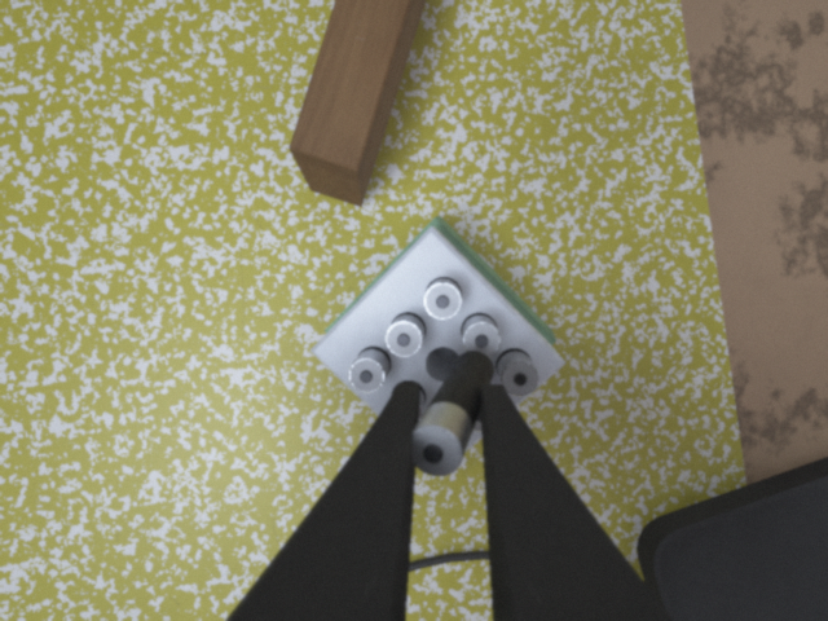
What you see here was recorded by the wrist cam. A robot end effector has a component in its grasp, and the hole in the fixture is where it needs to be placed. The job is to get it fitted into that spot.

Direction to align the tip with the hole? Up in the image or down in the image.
down
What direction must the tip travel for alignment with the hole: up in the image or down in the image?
down
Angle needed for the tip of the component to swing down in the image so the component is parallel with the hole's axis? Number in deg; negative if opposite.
+5
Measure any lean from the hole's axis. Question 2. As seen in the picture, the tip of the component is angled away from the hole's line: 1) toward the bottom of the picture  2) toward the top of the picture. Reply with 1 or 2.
2
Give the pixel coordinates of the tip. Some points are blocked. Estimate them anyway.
x=474, y=368
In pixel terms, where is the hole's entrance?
x=443, y=364
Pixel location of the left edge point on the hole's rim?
x=425, y=364
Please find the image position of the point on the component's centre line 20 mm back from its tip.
x=459, y=399
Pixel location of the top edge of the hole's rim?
x=443, y=346
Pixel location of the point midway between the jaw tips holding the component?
x=450, y=394
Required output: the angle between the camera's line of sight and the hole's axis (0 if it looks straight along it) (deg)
16
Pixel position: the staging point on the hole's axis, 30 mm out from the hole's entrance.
x=440, y=396
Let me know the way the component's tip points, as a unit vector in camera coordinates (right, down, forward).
[0.28, -0.25, 0.93]
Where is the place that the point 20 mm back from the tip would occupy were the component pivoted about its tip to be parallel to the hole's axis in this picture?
x=478, y=393
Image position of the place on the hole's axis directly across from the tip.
x=441, y=385
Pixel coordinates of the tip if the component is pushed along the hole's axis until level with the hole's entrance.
x=471, y=350
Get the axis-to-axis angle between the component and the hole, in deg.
13
